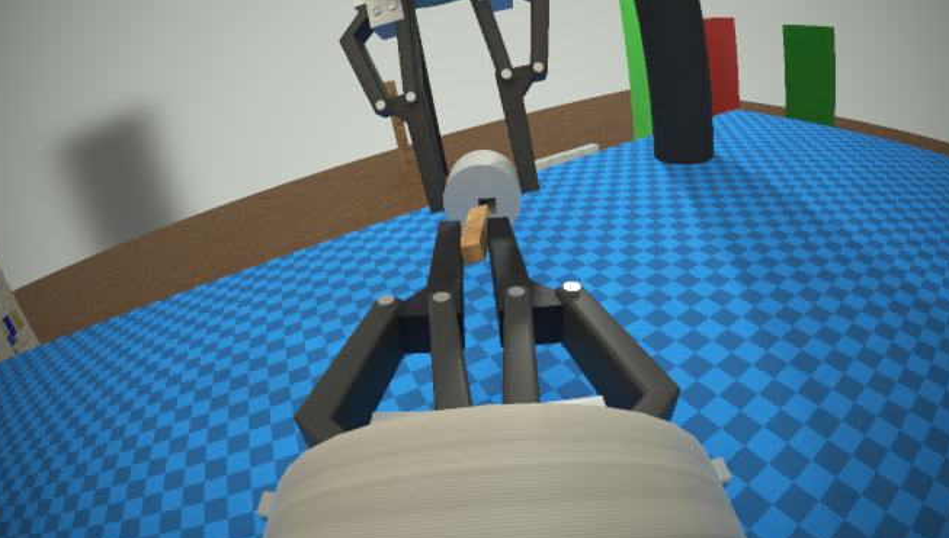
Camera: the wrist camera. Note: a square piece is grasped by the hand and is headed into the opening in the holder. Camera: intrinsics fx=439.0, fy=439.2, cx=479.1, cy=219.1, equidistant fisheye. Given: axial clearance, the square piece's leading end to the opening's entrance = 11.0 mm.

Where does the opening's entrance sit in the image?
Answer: [487, 206]
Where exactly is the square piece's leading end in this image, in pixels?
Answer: [481, 214]
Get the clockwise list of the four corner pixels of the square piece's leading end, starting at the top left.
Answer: [471, 209], [486, 205], [490, 219], [476, 223]
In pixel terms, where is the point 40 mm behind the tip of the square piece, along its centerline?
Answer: [471, 253]
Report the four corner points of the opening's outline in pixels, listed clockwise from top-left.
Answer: [478, 198], [495, 197], [496, 213], [479, 214]
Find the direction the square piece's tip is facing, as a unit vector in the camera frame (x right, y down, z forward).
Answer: [0.09, -0.35, 0.93]
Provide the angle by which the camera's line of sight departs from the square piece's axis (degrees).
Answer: 20°
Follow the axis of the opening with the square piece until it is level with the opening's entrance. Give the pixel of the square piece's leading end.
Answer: [482, 204]
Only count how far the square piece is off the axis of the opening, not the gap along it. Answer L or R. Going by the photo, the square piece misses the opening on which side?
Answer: L
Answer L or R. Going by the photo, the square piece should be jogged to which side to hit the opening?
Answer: R
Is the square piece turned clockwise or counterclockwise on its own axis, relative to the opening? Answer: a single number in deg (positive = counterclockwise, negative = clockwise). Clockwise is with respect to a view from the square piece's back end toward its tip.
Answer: 14
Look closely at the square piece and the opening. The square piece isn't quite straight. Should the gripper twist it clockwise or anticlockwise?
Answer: clockwise
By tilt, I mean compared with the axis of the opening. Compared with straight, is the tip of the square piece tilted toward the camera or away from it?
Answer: The tip is tilted 5° away from the camera.
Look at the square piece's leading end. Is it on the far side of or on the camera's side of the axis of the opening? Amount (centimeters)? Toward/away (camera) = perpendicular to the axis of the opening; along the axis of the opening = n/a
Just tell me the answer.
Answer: camera's side, 0.09 cm
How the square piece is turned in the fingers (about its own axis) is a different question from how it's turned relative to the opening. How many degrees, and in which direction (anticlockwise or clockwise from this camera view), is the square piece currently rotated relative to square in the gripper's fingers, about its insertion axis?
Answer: 14°, anticlockwise
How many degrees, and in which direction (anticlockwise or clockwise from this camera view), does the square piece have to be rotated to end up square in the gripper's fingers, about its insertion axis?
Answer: 14°, clockwise
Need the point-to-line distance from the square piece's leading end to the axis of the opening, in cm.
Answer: 0.24 cm
